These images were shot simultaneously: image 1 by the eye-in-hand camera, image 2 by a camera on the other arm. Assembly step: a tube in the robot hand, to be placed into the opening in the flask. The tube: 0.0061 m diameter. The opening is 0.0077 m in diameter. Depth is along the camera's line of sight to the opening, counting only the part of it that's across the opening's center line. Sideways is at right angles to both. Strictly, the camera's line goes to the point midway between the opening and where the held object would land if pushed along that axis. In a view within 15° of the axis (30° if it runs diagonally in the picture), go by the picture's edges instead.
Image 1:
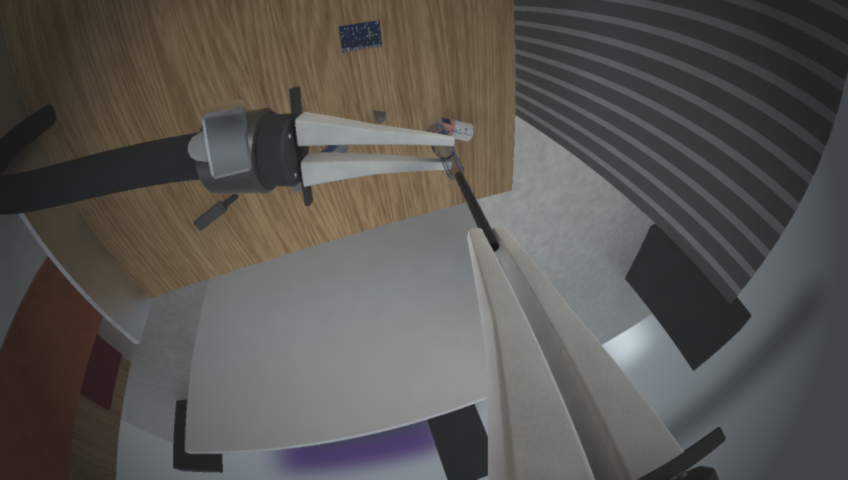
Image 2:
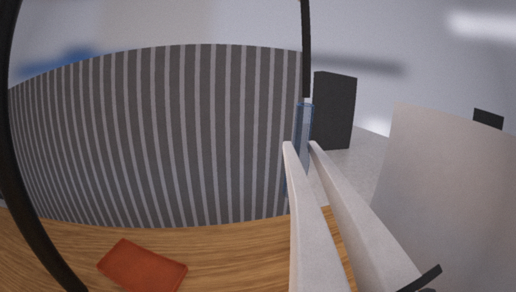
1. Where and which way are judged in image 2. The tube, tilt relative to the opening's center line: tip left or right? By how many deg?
4° right
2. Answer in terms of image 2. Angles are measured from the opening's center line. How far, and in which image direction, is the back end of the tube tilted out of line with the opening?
4° to the left
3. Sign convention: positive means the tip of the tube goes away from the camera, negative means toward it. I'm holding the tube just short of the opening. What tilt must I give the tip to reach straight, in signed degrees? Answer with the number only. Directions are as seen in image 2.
-4
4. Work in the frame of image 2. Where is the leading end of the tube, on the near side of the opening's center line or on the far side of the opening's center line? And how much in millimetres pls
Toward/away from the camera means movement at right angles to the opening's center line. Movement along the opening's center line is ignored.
1 mm to the far side
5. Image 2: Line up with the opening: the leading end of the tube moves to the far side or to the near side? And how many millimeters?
1 mm to the near side
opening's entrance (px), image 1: (455, 171)
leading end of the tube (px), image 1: (458, 175)
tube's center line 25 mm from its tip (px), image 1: (466, 191)
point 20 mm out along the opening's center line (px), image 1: (461, 185)
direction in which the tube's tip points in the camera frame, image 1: [-0.09, -0.57, 0.82]
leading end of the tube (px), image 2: (306, 96)
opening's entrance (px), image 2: (305, 104)
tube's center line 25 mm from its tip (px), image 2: (306, 62)
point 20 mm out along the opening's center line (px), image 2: (308, 77)
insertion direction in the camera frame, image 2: [-0.02, 0.89, 0.46]
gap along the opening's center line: 5 mm
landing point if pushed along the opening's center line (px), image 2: (305, 104)
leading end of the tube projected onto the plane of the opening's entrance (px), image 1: (457, 172)
